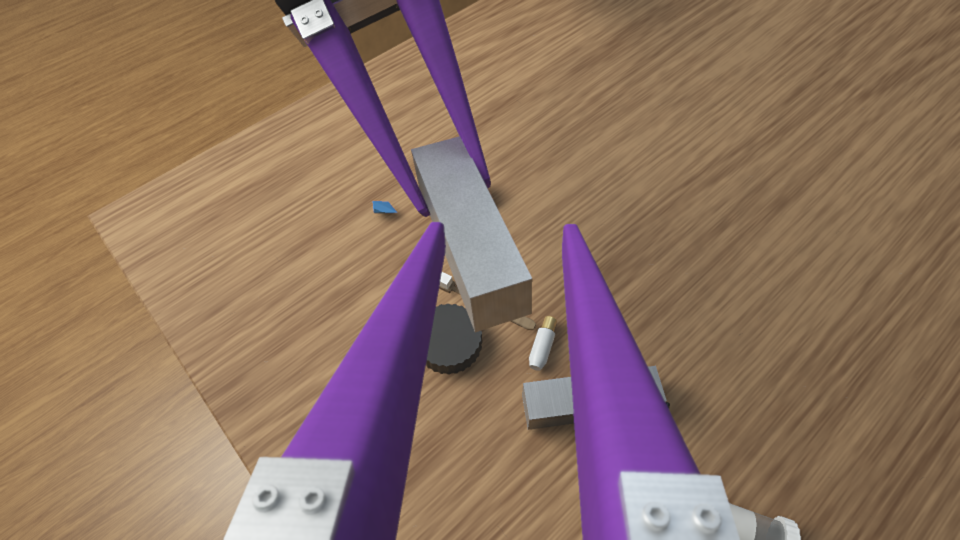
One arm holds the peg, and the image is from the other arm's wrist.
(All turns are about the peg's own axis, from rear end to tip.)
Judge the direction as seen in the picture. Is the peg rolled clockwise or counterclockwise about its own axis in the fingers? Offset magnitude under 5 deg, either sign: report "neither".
Clockwise

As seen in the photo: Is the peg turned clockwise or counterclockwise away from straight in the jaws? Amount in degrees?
13 deg clockwise

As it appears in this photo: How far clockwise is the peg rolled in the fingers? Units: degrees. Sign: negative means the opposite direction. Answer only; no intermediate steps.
13
